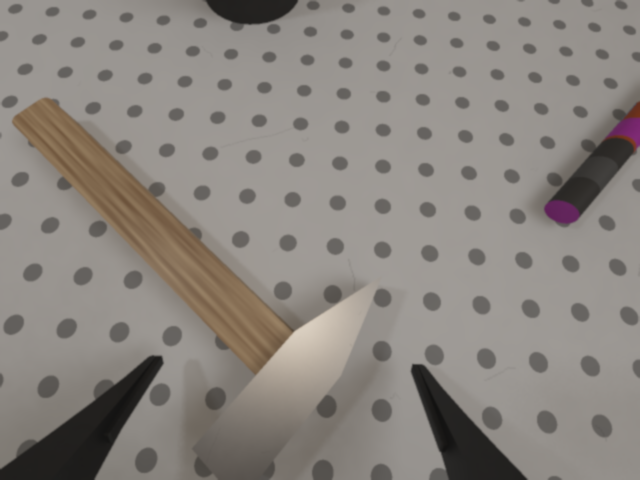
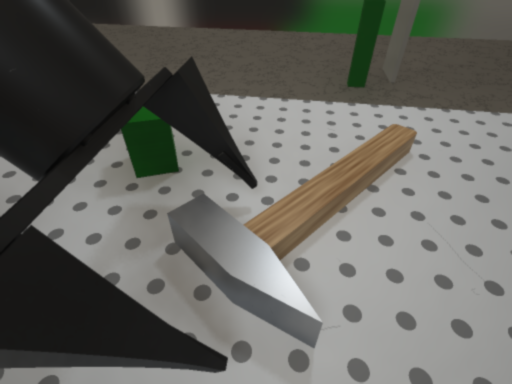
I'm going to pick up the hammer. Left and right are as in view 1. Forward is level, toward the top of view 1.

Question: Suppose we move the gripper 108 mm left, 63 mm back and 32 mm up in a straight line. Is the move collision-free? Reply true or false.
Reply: true
